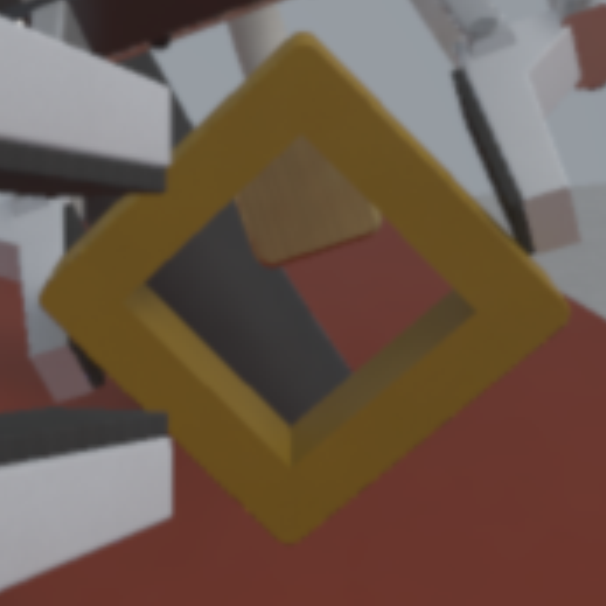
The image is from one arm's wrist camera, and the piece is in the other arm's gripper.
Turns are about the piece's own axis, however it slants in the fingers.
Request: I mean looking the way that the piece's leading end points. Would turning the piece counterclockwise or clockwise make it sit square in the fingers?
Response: Counterclockwise

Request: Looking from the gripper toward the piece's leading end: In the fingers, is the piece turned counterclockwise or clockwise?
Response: Clockwise

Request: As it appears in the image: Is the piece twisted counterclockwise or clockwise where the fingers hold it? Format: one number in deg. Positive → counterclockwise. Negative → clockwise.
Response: +25

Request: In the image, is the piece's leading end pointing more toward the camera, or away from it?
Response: Toward

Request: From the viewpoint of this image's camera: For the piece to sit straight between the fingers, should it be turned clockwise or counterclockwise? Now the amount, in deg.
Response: Clockwise, 25°
